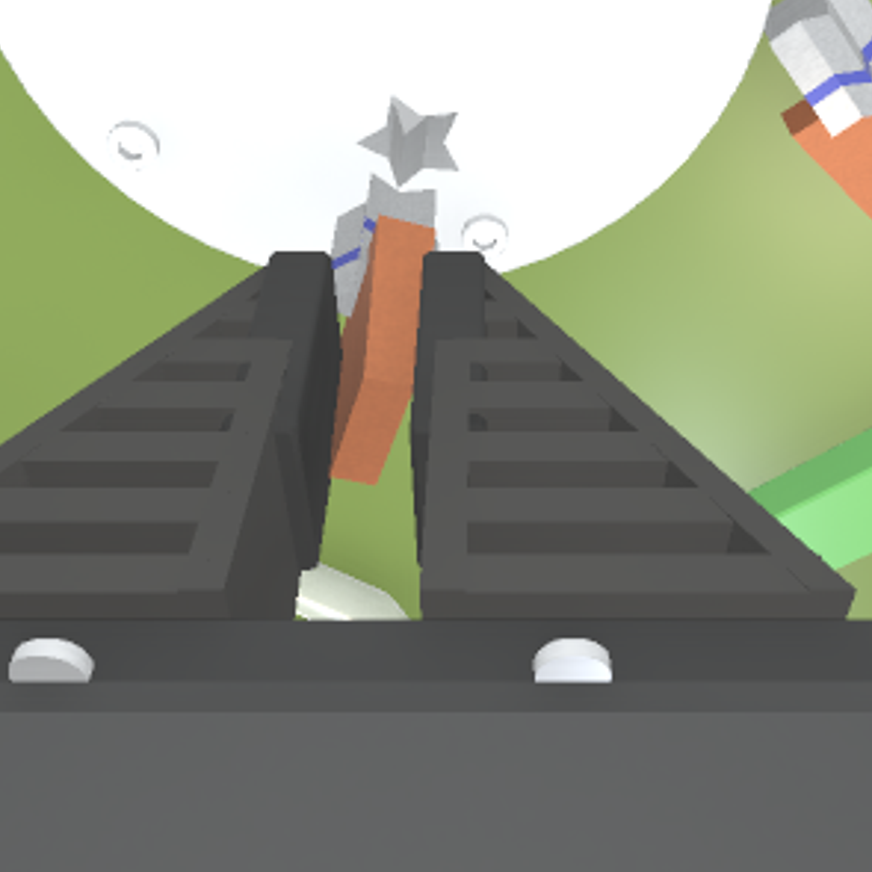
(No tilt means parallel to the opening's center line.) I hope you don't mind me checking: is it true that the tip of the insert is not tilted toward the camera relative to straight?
No
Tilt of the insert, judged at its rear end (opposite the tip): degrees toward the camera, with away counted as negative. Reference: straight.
-2°
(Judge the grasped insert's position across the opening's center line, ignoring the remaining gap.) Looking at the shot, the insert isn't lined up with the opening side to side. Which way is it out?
Left
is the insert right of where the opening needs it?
no
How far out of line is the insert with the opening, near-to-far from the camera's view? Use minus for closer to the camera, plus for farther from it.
+5.9 mm
